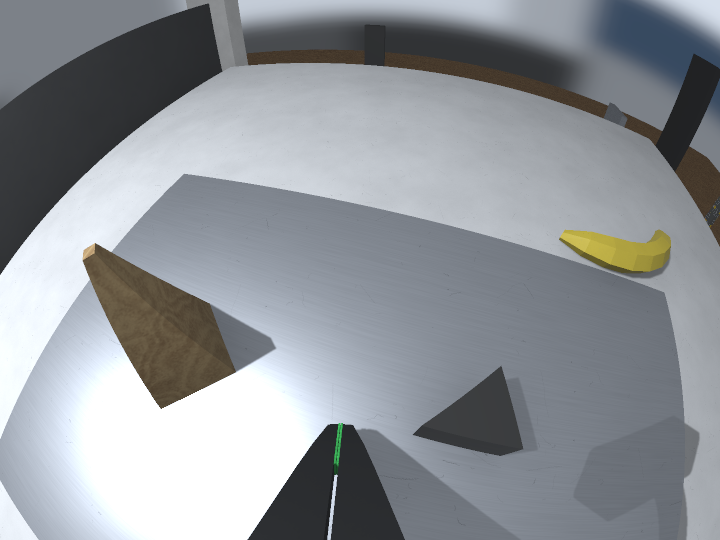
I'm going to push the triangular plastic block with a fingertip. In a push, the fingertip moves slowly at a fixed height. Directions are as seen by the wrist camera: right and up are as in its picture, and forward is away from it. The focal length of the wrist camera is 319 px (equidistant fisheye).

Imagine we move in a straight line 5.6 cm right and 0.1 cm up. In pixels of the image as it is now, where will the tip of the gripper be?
[464, 422]

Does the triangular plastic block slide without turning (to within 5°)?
No

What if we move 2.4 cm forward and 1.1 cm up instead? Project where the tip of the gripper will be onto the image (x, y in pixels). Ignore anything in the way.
[343, 386]

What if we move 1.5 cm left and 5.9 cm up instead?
[301, 297]
